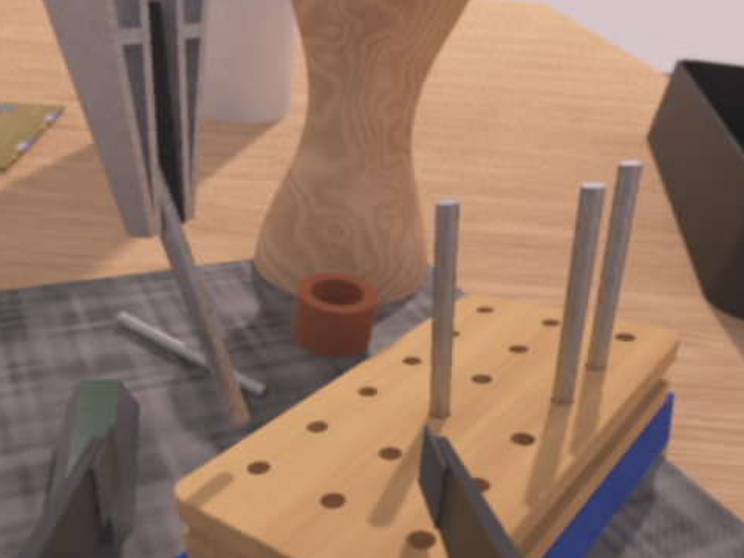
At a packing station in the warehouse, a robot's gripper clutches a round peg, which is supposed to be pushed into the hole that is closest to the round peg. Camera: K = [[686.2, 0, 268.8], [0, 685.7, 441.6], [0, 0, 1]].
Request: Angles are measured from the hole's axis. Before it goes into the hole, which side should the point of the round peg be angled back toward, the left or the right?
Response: It should be angled back toward the left.

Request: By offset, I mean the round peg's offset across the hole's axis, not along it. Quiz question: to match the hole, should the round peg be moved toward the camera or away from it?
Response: Toward it

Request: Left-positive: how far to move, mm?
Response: -2.7 mm

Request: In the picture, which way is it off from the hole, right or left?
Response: left
